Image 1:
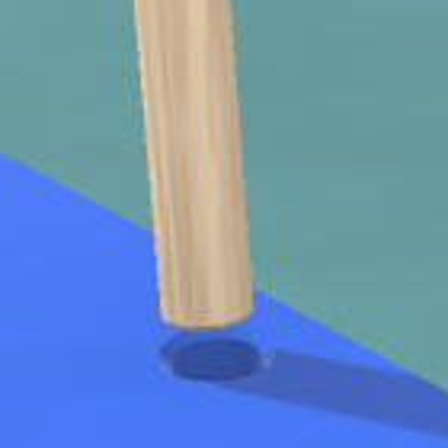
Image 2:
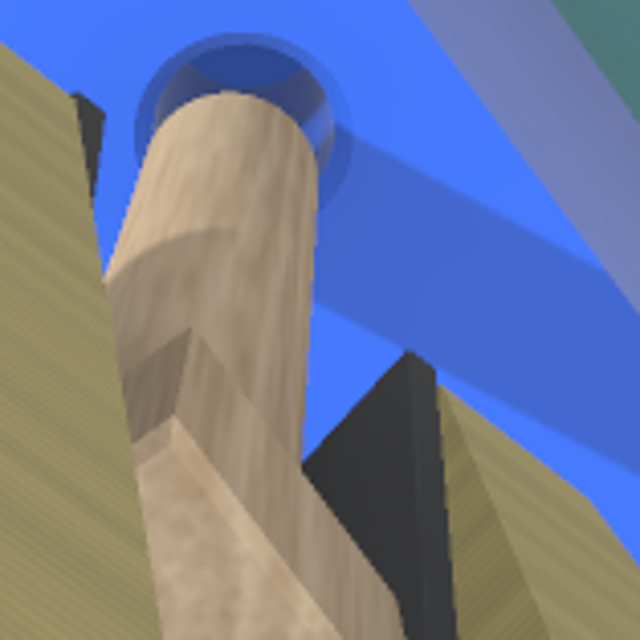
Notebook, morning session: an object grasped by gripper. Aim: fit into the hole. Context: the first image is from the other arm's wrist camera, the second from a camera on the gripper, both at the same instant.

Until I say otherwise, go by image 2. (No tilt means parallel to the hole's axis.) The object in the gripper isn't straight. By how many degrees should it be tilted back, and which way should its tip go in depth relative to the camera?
11°, tip toward the camera

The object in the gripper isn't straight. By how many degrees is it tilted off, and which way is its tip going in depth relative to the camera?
11°, tip away from the camera

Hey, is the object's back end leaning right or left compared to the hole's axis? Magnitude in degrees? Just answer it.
1° left

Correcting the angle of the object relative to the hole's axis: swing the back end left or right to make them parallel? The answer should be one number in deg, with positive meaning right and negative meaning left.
1
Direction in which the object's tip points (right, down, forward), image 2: [0.01, -0.30, 0.95]
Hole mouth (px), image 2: [243, 137]

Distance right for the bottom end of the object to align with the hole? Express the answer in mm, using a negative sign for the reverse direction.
0.6
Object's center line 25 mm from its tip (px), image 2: [210, 285]
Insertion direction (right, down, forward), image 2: [0.00, -0.48, 0.88]
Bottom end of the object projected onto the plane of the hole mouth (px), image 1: [210, 356]
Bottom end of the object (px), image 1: [208, 319]
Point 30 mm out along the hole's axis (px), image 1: [198, 56]
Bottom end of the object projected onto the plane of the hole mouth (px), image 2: [231, 149]
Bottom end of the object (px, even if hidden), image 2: [230, 179]
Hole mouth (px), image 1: [216, 352]

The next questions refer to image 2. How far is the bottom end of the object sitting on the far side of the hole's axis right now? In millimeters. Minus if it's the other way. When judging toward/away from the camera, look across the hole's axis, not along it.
0.6

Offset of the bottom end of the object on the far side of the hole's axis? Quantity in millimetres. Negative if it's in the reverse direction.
0.6

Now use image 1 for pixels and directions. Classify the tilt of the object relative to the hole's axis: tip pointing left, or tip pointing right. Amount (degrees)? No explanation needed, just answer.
1° right

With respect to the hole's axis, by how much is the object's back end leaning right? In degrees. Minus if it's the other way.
-1
